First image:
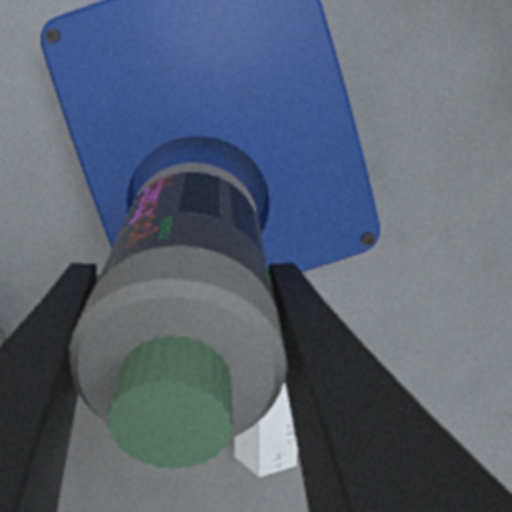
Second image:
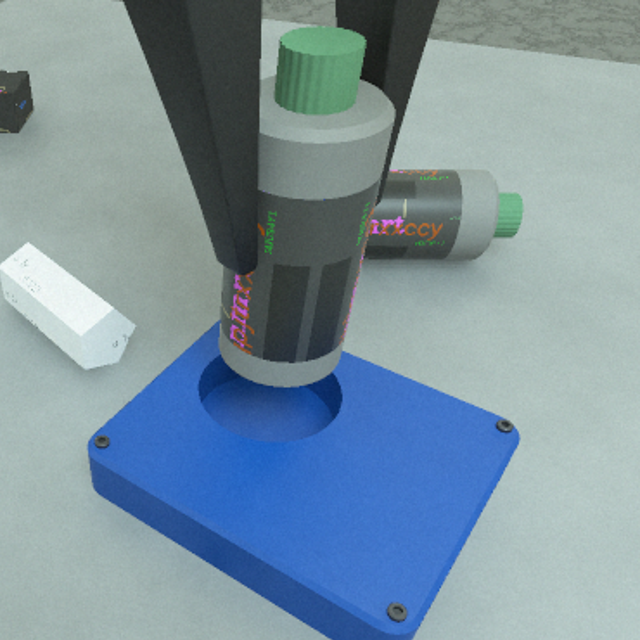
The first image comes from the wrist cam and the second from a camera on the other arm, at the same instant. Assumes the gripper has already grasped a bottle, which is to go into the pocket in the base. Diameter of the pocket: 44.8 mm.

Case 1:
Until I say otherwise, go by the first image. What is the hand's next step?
It's lined up and straight, so slide it straight in.
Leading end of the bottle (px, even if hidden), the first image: (193, 221)
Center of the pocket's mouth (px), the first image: (197, 205)
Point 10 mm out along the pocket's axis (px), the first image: (196, 216)
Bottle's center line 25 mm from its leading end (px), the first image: (189, 258)
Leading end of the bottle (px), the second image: (278, 350)
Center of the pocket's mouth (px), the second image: (269, 389)
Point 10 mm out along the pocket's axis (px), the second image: (272, 365)
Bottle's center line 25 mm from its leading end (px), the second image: (288, 280)
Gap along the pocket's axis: 16.4 mm
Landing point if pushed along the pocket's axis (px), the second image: (272, 390)
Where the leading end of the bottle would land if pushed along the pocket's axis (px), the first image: (196, 202)
